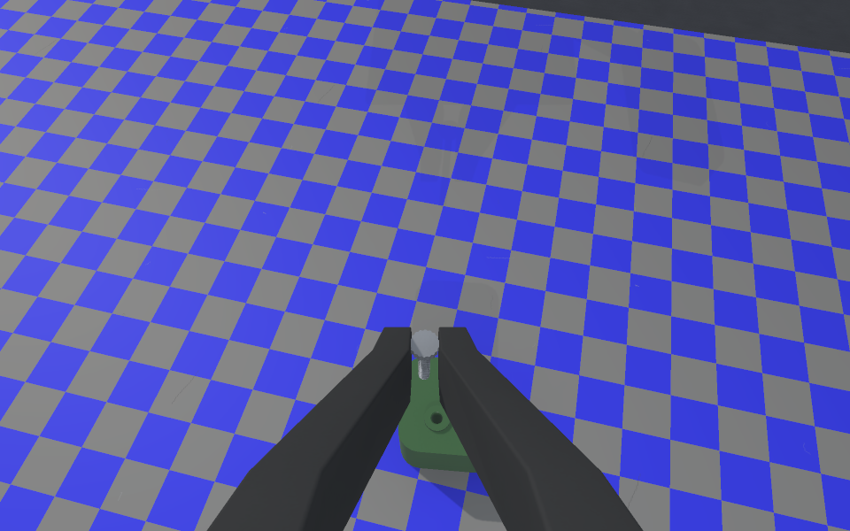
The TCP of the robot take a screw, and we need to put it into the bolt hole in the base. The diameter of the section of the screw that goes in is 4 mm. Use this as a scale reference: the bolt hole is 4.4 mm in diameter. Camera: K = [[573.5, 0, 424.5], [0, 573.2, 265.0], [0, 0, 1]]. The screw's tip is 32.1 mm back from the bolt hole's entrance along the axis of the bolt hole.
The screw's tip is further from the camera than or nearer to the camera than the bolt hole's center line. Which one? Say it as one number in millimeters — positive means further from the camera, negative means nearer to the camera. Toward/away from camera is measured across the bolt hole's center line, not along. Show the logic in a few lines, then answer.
Tip at (424, 374), bolt hole at (437, 417)
Gap along the axis ≈ 32.1 mm
Pushed straight in, it lands at (424, 404)
Its miss has a component of 13.0 px further from the camera
Scale that way ≈ 2.45 px/mm
Offset = 13.0 / 2.45 = 5.3 mm
Answer: 5.3

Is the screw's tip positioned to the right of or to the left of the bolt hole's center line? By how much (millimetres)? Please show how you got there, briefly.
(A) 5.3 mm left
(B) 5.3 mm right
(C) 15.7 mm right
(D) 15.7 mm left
Tip at (424, 374), bolt hole at (437, 417)
Gap along the axis ≈ 32.1 mm
Pushed straight in, it lands at (424, 404)
Its miss has a component of 13.3 px to the left
Scale that way ≈ 2.5 px/mm
Offset = 13.3 / 2.5 = 5.3 mm
Answer: A

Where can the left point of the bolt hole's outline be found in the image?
(431, 417)

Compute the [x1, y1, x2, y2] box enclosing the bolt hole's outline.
[431, 412, 442, 423]

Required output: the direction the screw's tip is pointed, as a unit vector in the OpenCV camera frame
[-0.01, 0.53, 0.85]

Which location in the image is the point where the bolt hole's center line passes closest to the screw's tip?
(438, 389)

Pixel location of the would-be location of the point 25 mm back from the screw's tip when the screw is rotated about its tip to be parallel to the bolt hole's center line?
(424, 345)
